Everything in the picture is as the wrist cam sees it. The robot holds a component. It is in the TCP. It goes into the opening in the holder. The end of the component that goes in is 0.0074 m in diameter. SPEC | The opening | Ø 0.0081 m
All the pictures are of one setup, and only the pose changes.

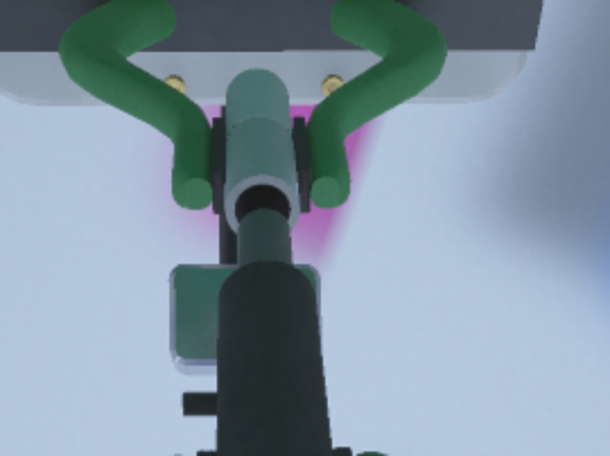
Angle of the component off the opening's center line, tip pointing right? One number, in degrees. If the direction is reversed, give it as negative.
0

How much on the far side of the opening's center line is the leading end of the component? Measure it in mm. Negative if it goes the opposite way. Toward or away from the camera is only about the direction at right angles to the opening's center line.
0.0

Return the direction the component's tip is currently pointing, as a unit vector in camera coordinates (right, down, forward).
[-0.05, -0.71, 0.70]

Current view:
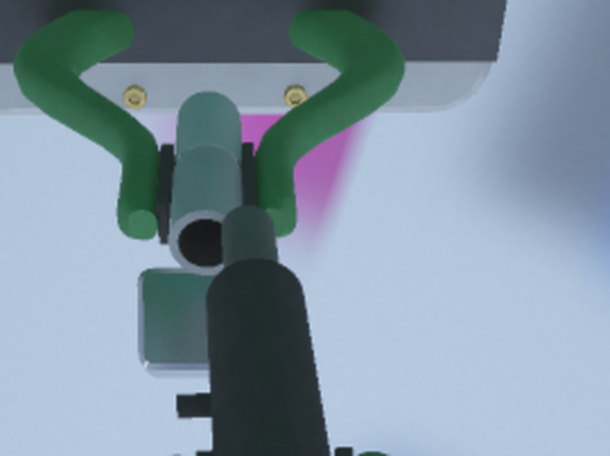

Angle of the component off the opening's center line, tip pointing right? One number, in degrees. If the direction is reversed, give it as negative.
-2

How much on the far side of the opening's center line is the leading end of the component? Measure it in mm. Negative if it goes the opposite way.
-4.4

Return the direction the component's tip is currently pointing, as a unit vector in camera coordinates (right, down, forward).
[-0.09, -0.72, 0.69]
